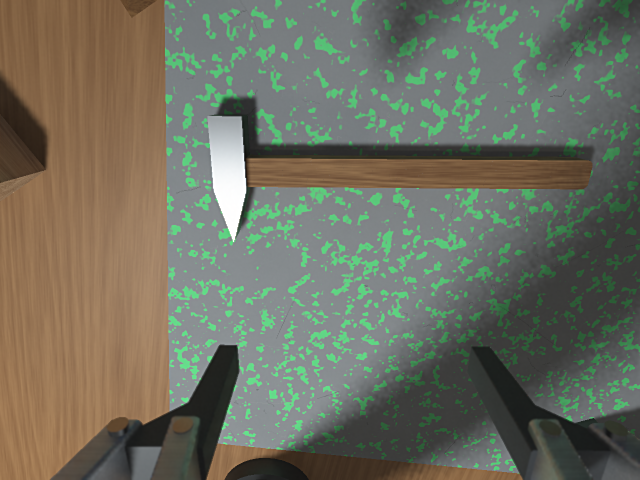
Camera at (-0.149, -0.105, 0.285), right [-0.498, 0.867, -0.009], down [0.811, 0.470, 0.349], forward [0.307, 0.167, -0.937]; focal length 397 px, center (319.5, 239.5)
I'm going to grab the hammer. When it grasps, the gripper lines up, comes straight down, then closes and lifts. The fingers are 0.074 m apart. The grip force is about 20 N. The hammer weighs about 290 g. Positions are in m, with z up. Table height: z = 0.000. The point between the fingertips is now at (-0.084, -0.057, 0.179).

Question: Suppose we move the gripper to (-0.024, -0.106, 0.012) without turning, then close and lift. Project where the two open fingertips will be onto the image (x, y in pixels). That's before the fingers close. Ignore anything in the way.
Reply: (188, 247) and (288, 248)

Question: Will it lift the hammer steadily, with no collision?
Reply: No

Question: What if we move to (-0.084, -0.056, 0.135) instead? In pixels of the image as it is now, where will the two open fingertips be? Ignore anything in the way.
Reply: (260, 294) and (433, 295)

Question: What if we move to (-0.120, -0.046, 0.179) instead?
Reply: (322, 287) and (570, 288)

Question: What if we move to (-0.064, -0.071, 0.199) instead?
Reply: (148, 433) and (409, 435)
